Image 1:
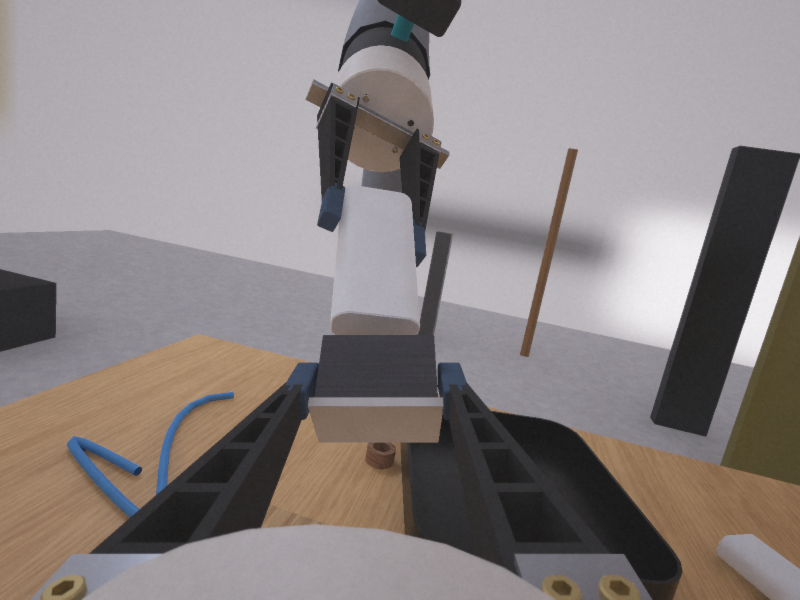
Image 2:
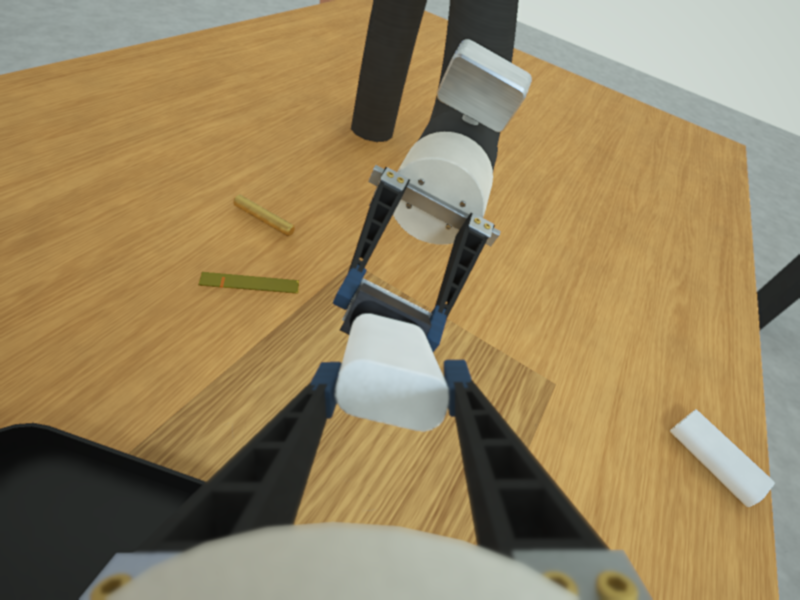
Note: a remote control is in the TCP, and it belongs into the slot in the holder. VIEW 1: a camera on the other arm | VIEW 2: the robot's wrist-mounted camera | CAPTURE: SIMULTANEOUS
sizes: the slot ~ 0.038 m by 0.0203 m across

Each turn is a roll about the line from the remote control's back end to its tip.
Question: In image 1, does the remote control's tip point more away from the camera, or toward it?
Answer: Toward

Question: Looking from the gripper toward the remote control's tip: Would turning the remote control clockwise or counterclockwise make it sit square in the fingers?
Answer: Counterclockwise
